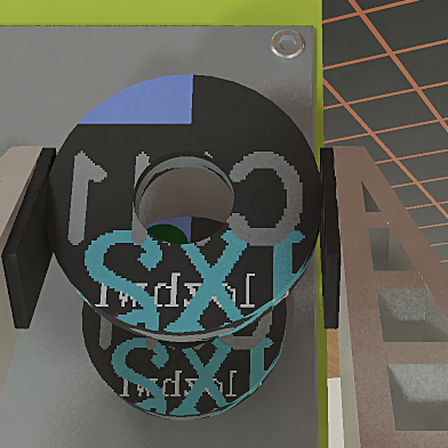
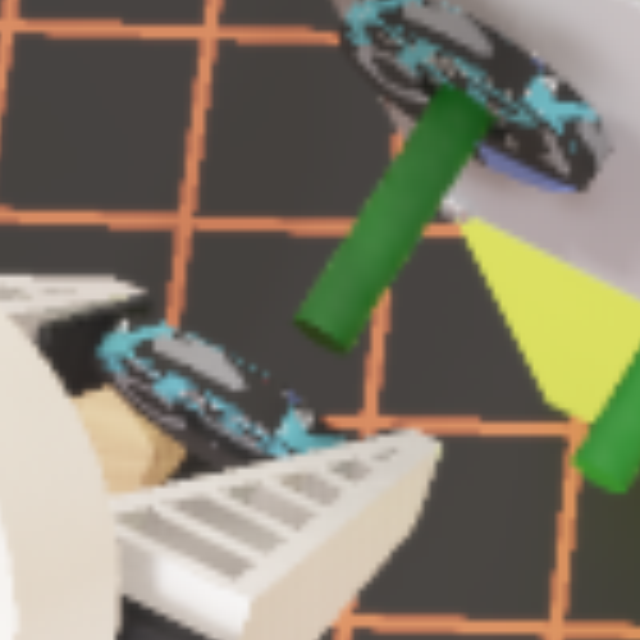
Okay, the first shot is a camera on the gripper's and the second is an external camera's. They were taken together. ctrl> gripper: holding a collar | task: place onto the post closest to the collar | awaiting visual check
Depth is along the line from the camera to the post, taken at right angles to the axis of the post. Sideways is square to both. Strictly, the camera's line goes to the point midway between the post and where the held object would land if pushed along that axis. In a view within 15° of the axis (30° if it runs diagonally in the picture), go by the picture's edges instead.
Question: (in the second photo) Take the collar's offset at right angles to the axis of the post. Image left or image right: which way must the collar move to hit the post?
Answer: Image right
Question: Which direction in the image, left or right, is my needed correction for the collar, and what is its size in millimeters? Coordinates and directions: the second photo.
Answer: Right, 3.6 mm
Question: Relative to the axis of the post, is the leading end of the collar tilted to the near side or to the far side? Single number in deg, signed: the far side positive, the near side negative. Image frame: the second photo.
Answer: +0.2
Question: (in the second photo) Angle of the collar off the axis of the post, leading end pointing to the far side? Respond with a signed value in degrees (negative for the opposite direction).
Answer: +0.2
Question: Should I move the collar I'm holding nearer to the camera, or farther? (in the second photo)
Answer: I should move it nearer.
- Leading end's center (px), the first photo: (187, 211)
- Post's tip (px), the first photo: (162, 248)
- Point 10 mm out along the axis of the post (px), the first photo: (154, 225)
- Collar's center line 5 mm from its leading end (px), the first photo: (184, 198)
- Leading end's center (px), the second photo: (245, 400)
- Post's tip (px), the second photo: (320, 337)
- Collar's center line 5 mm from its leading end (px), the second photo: (224, 433)
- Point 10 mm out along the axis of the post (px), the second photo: (278, 402)
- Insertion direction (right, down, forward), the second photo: [0.47, -0.85, 0.24]
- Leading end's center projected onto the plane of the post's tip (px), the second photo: (291, 326)
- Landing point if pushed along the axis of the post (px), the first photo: (194, 238)
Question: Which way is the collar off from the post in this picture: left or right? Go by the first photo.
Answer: right
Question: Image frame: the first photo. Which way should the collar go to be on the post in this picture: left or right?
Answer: left
